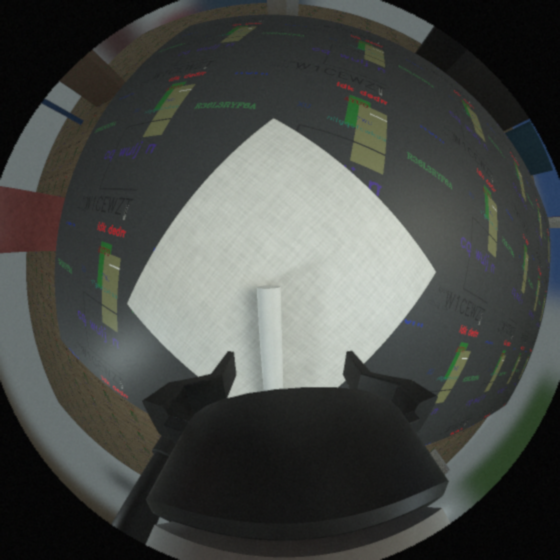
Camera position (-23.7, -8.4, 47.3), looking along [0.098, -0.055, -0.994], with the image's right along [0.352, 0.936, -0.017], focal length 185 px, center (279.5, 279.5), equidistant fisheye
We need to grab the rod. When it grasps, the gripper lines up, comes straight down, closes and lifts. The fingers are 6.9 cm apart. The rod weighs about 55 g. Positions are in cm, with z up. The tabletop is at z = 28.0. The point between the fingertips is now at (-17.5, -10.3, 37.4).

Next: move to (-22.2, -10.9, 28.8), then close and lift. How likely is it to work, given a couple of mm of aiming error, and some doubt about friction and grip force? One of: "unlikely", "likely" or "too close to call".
likely

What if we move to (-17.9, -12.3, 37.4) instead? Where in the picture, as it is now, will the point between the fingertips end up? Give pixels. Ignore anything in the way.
(257, 369)

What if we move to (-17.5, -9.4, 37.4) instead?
(304, 361)
